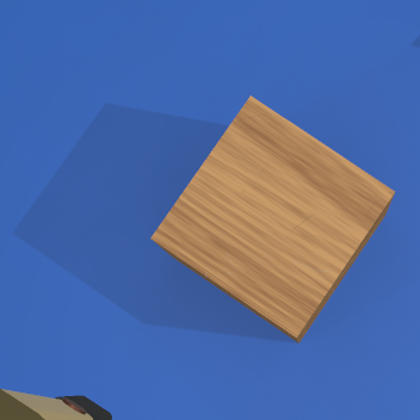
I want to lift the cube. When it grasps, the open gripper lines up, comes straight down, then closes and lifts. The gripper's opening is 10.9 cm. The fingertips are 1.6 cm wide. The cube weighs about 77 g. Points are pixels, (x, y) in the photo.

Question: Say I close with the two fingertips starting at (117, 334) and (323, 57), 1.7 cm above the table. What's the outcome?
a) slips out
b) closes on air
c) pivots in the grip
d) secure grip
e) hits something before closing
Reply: d
